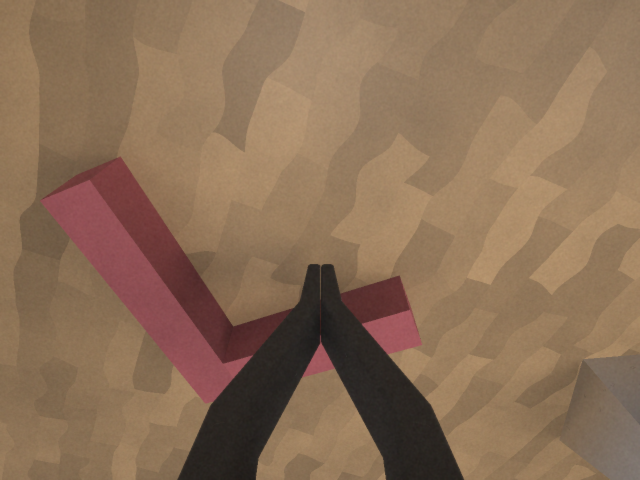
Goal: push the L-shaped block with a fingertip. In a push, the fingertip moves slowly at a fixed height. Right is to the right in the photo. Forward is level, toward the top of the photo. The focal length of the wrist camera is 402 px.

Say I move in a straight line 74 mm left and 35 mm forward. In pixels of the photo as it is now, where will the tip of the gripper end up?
(74, 192)

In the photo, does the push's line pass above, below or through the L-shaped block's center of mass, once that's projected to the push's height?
Above it

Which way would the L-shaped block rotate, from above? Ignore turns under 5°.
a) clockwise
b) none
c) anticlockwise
c

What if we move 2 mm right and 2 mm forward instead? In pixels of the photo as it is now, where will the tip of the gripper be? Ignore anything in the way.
(326, 282)

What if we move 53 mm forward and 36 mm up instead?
(321, 180)

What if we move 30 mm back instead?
(320, 349)
